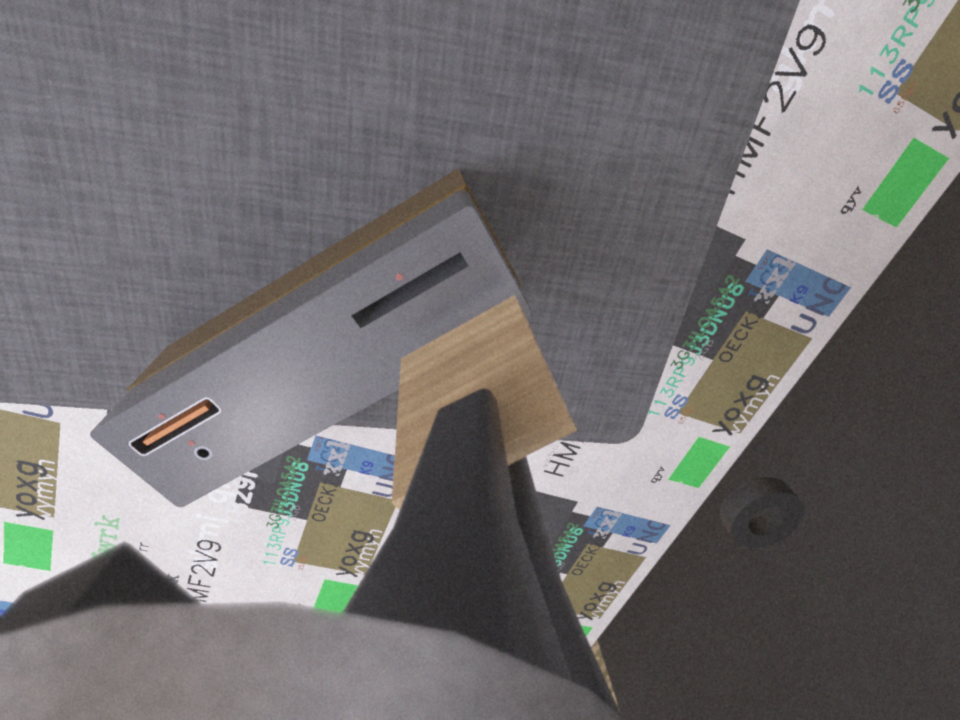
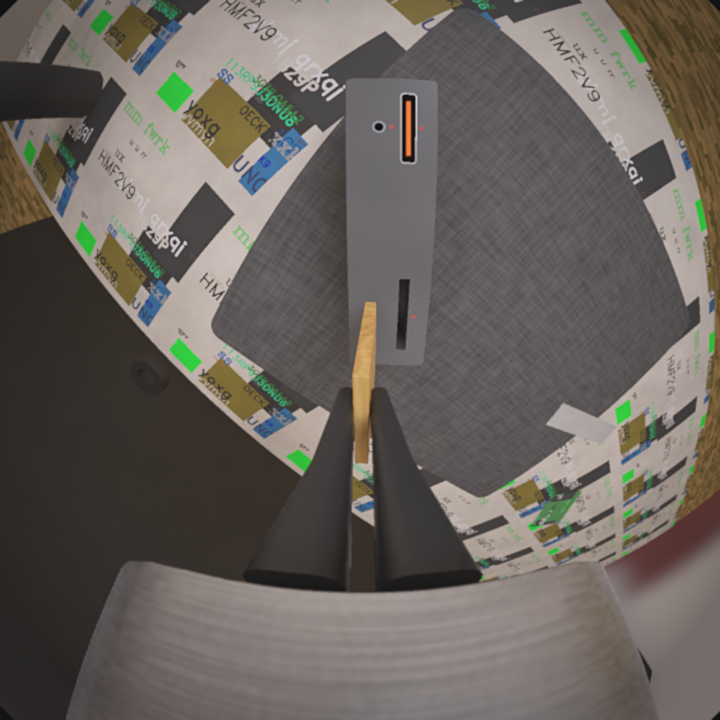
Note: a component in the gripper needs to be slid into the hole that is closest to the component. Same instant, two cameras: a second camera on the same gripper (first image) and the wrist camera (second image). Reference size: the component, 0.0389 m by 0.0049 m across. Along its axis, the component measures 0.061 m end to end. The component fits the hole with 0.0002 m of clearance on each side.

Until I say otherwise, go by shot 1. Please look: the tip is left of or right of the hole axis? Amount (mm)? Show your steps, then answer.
Tip at [460, 333], hole at [409, 291]
Gap along the axis ≈ 11.2 mm
Pushed straight in, it lands at [458, 318]
Its miss has a component of 47.3 px right
Scale that way ≈ 3.22 px/mm
Offset = 47.3 / 3.22 = 14.7 mm
Answer: right, 14.7 mm
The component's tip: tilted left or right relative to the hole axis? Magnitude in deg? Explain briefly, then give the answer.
Tip at [460, 333]
30 mm back along its center line: [469, 385]
If it were straight, that would be at [469, 385]
The difference has a component of 0.0 px right
At about 4.03 px/mm, that's 0.0 / 4.03 = 0.0 mm
Its tail end leans asin(0.0 / 30) = 0° that way
Answer: 0°
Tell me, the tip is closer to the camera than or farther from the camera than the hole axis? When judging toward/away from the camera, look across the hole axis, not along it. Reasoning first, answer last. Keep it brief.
Shot 1: tip at [460, 333], hole at [409, 291]
Shot 2: tip at [370, 339], hole at [402, 316]
Let g be the gap along the axis, d the offset away from shot 1's camera, and s the offset to the right in shot 1
s ≈ 14.7 mm
In shot 1 it looks 11.4 mm out along the axis: 0.35 g + 0.93 d - 0.12 s = 11.4
In shot 2 it looks 9.6 mm out along the axis: 0.39 g - 0.55 d + 0.73 s = 9.6
Solving: g = 11.1 mm, d = 10.0 mm
Answer: farther
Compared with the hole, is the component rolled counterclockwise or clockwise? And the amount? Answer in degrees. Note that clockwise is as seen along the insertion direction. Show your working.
Across its tip, its midline runs from [405, 364] to [518, 301]
Matched to the hole, that would run from [405, 364] to [518, 301]
So it's rolled about 0°
Answer: 0°
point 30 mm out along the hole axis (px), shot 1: [407, 333]
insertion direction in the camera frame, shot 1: [-0.10, -0.47, 0.88]
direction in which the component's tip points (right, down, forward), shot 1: [-0.10, -0.47, 0.88]
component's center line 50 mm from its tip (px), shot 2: [363, 404]
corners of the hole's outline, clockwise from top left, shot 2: [399, 278], [410, 279], [405, 349], [395, 349]
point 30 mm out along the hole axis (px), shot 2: [405, 343]
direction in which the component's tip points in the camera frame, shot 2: [0.07, -0.52, 0.85]
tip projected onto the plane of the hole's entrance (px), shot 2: [371, 329]
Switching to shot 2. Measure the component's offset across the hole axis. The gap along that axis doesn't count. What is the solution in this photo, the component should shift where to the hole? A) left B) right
B
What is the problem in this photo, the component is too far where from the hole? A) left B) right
A
